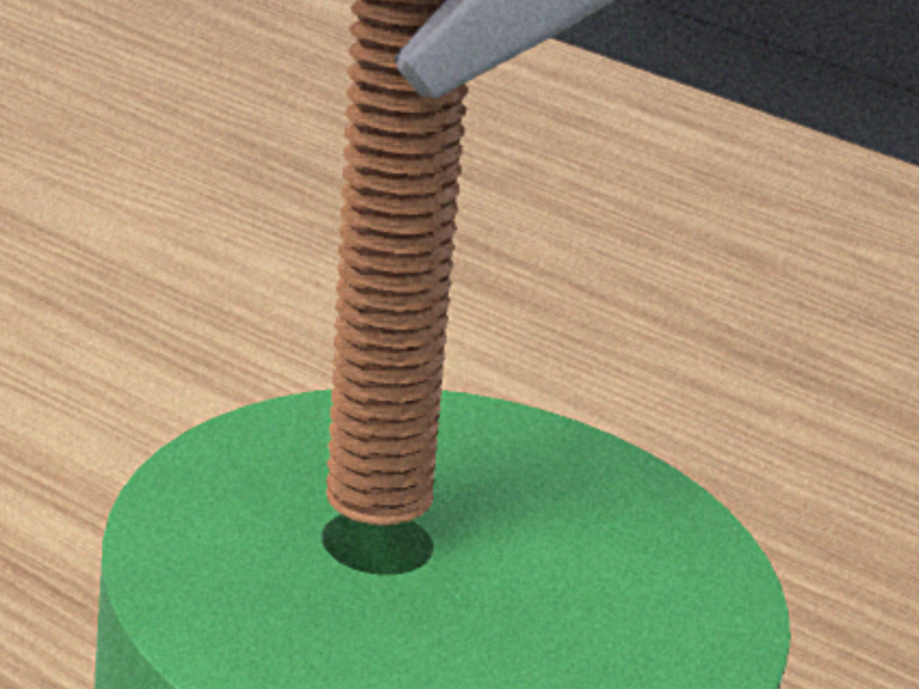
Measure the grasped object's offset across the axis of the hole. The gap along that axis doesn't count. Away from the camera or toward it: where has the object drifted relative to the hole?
Away from it

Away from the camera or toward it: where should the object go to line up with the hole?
Toward it

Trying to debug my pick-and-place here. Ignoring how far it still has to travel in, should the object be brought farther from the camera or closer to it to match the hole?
Closer

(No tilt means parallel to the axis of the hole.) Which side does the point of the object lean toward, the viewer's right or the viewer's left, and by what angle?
The viewer's right, 4°

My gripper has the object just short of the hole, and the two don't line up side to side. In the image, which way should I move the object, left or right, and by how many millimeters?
Right, 0.7 mm
